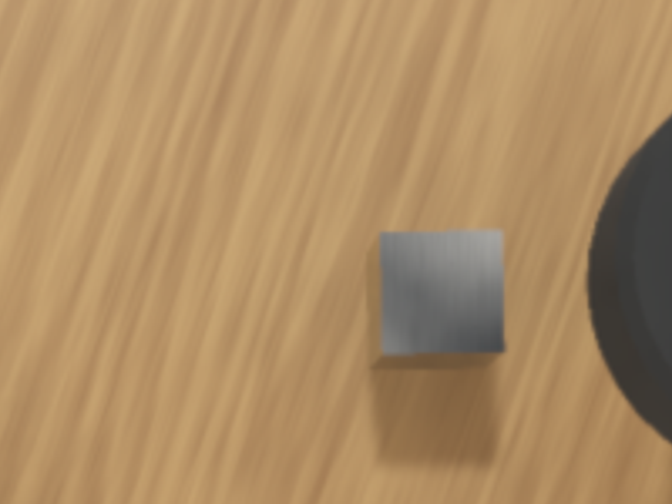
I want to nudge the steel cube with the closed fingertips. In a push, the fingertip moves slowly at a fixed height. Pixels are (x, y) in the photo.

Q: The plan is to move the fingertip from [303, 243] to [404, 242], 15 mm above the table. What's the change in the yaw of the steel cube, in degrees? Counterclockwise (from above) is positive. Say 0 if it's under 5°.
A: -21
